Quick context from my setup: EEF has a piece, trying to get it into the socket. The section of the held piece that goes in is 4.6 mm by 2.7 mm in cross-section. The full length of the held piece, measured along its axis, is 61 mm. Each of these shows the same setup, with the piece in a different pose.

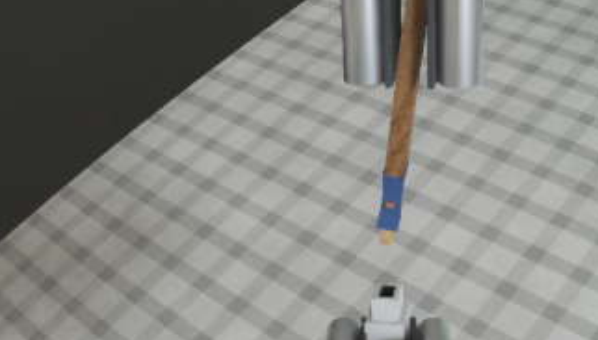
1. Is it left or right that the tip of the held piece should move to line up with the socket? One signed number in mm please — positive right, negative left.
0
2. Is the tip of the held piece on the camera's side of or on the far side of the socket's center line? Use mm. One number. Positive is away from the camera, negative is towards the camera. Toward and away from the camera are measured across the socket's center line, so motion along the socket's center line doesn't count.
0
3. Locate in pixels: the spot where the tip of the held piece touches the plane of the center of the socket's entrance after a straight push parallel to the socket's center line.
x=387, y=291
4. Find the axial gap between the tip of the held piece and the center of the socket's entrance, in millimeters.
14 mm

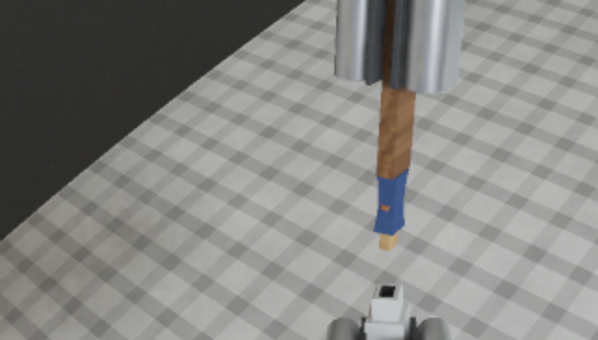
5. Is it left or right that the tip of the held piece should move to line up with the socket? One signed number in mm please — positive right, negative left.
0
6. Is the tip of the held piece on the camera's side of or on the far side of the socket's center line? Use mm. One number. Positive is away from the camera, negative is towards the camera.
2
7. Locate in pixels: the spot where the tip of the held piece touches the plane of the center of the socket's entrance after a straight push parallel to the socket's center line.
x=388, y=287
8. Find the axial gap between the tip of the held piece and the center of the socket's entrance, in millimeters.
11 mm

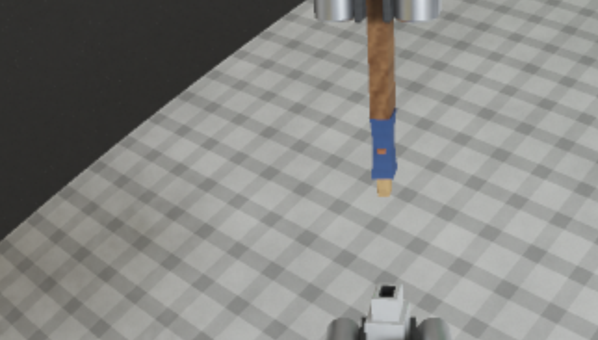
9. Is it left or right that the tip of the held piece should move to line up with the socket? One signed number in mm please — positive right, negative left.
0
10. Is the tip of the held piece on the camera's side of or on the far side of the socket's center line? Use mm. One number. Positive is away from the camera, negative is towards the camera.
0
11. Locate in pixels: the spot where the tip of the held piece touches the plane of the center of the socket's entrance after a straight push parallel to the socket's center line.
x=387, y=291
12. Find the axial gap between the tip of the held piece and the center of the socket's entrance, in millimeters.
25 mm

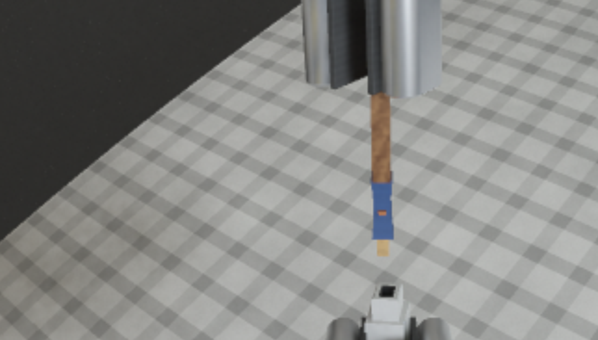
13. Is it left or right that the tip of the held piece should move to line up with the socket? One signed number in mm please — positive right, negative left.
1
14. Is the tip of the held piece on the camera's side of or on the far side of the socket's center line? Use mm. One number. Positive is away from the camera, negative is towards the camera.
2
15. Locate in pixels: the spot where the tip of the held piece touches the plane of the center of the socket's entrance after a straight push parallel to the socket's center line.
x=384, y=287
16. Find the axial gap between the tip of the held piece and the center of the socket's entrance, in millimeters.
9 mm

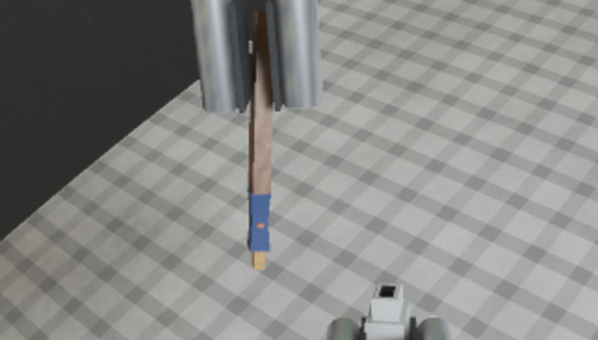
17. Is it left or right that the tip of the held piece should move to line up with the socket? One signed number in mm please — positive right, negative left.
30
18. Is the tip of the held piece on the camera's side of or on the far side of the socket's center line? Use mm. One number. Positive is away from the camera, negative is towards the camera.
9
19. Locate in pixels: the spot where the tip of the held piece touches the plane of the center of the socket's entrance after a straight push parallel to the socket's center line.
x=259, y=281
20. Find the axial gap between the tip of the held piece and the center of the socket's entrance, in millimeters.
4 mm

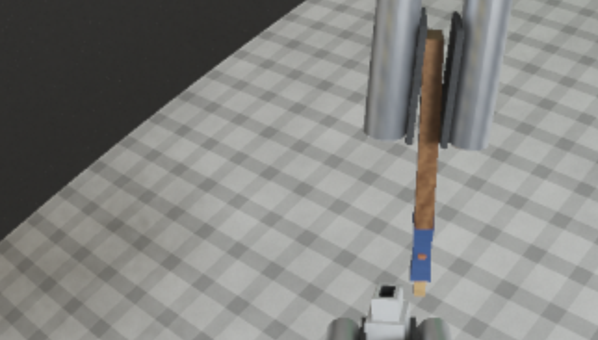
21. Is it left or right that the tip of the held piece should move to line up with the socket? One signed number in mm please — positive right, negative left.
-8
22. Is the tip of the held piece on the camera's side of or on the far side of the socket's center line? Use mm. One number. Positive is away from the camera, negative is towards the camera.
-1
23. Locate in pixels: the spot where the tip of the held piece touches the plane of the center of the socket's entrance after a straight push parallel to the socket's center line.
x=419, y=293
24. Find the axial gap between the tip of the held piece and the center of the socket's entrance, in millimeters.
1 mm

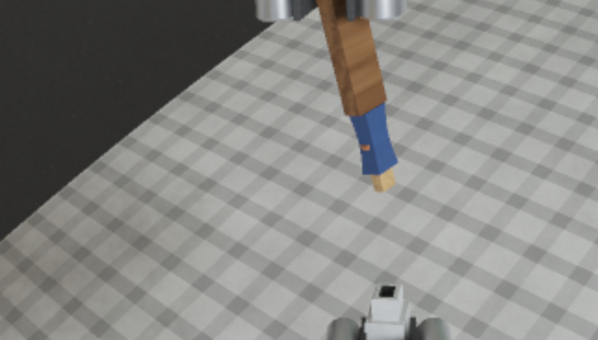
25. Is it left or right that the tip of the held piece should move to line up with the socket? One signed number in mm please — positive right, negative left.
0
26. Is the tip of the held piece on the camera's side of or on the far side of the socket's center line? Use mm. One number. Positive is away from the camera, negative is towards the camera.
0
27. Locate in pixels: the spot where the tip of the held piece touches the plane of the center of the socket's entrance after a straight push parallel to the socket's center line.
x=387, y=291
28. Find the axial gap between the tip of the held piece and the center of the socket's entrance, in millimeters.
27 mm

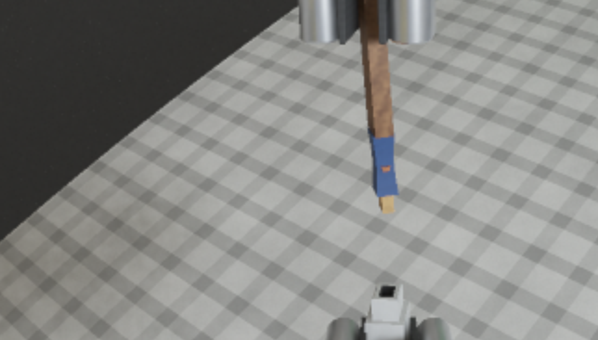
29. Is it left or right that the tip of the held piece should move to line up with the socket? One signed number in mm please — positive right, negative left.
0
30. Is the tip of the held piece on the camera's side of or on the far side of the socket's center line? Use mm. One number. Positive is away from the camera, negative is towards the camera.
2
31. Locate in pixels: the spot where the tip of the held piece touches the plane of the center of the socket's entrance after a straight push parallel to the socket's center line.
x=388, y=287
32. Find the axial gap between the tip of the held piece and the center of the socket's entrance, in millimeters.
20 mm
